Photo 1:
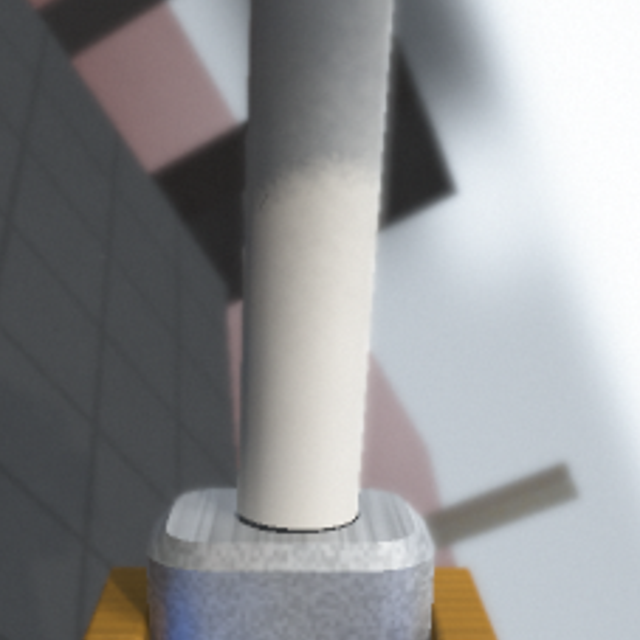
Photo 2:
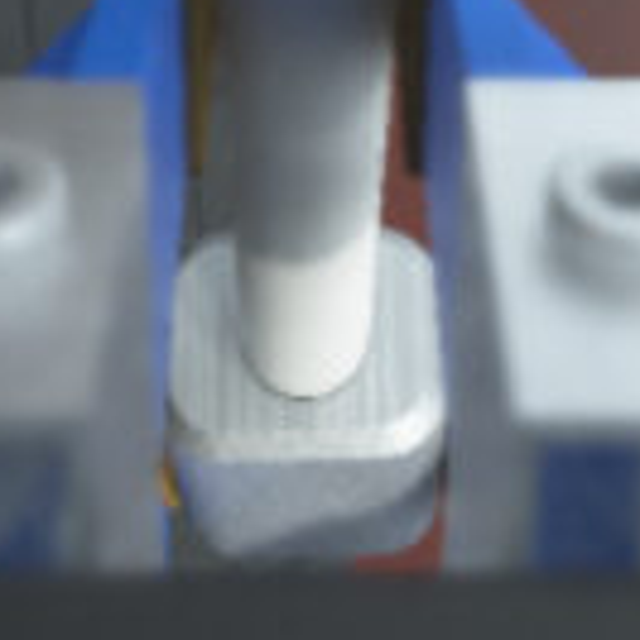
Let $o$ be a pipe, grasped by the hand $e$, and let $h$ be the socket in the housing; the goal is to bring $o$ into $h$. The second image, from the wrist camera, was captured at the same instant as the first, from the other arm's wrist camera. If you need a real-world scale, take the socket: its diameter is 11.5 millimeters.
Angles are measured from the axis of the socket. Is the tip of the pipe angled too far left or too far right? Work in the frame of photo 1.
Too far left
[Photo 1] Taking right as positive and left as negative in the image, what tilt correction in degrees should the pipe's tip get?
2°
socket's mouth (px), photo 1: (297, 513)
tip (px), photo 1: (297, 509)
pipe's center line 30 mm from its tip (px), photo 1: (313, 162)
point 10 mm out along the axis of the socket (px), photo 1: (297, 407)
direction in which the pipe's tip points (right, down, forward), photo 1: [-0.04, 0.94, 0.35]
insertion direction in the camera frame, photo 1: [0.00, 0.94, 0.34]
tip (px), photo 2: (304, 332)
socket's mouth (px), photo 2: (304, 334)
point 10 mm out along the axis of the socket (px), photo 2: (300, 291)
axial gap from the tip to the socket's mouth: 0 mm
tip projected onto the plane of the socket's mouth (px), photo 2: (304, 334)
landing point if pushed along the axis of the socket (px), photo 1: (297, 513)
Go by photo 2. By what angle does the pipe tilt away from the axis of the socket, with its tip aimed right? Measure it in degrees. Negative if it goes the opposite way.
-2
